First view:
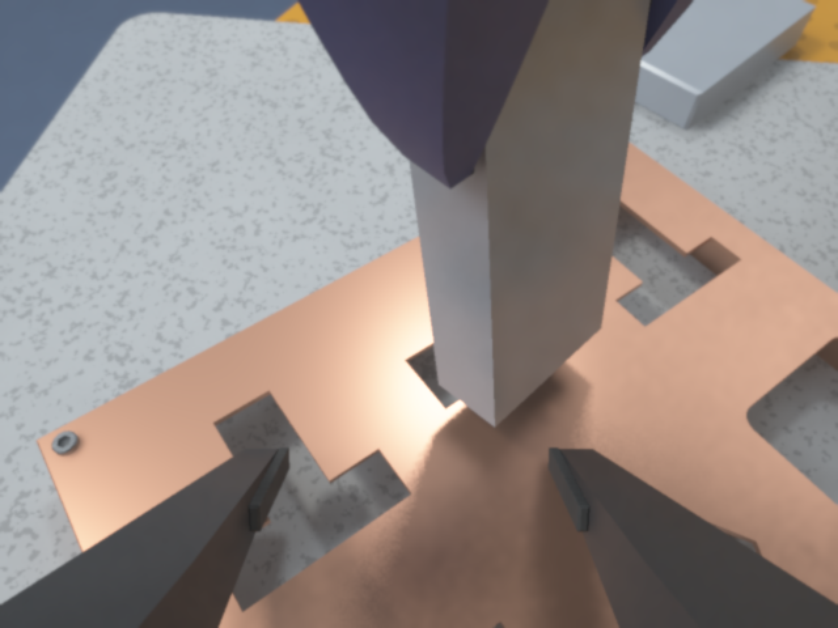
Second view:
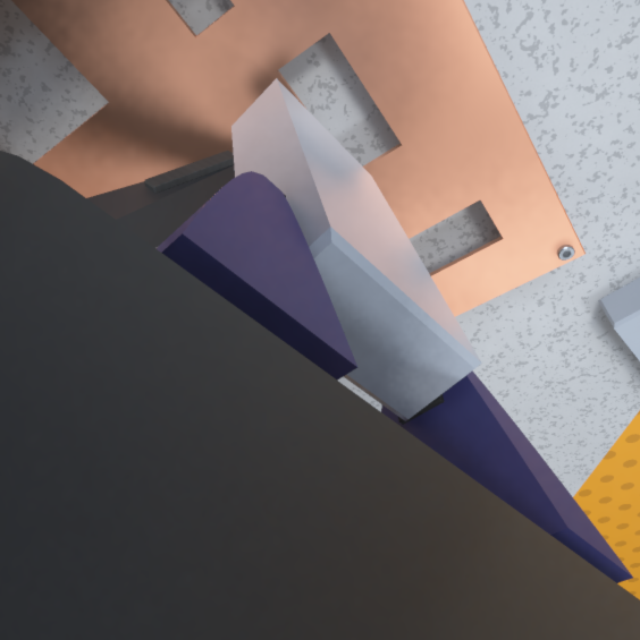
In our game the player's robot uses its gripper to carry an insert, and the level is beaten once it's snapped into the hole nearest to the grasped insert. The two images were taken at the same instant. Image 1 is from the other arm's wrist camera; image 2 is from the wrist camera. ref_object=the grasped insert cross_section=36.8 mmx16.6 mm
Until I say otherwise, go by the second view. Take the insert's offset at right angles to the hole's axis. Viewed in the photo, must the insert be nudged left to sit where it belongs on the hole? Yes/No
No

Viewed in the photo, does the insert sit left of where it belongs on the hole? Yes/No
Yes

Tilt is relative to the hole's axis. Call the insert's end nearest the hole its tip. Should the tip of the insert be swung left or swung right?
It should be swung right.

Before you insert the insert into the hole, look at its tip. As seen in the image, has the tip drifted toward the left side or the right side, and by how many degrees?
The left side, 8 degrees

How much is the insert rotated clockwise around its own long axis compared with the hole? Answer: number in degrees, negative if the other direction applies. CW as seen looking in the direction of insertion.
-8

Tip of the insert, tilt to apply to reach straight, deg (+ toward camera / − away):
6°

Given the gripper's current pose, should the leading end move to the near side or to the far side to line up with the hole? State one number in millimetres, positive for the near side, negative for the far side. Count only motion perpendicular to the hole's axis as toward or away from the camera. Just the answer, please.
6.7

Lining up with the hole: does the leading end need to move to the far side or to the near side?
Near side
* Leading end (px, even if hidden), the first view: (521, 359)
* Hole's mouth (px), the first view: (483, 346)
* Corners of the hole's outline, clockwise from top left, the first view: (404, 360), (517, 291), (561, 333), (445, 409)
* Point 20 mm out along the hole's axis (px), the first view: (491, 299)
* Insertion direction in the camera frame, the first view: [-0.01, 0.58, 0.81]
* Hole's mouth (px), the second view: (342, 109)
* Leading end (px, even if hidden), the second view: (304, 150)
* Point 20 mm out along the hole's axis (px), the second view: (345, 140)
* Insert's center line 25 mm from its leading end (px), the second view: (317, 186)
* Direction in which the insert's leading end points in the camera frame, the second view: [-0.18, -0.56, 0.81]
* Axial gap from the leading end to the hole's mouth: 11.0 mm
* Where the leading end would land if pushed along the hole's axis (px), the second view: (304, 133)
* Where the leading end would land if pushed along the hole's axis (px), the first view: (515, 383)

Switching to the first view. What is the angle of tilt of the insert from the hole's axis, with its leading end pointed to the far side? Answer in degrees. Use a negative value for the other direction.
-6

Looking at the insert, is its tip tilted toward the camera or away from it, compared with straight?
toward
